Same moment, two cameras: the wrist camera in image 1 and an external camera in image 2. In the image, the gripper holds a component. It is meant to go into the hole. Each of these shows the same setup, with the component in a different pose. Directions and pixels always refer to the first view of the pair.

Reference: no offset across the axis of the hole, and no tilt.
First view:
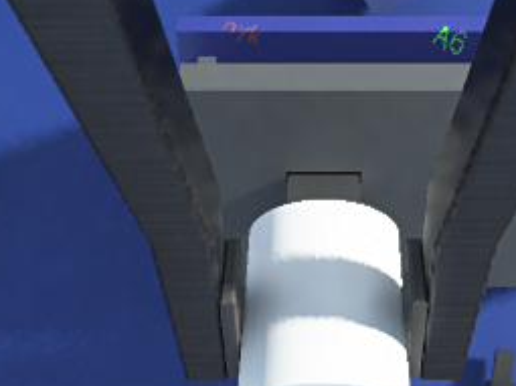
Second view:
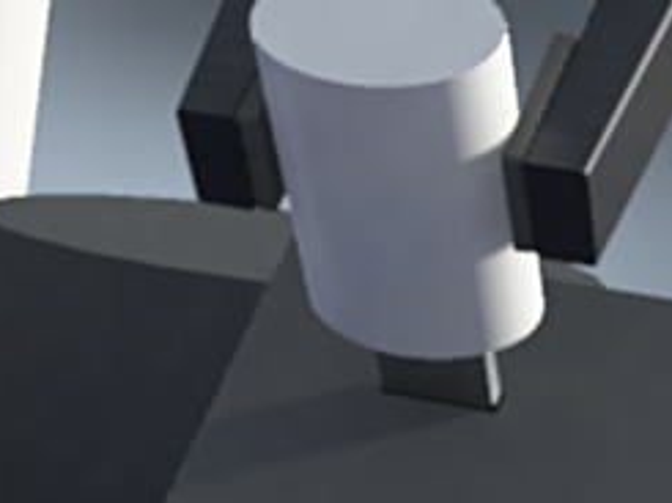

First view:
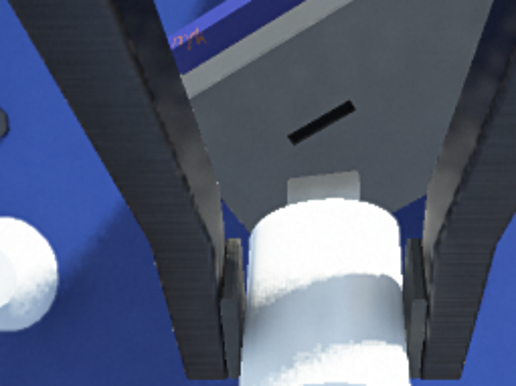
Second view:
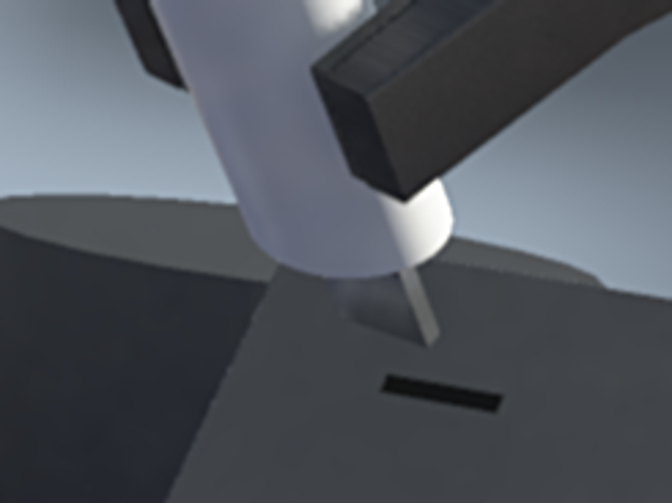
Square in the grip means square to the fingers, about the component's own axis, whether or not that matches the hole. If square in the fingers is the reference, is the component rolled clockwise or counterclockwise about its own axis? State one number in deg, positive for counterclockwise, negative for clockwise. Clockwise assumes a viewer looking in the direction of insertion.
8
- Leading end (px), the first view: [323, 178]
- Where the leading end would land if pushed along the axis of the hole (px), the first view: [310, 140]
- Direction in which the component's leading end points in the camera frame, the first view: [0.00, -0.75, 0.66]
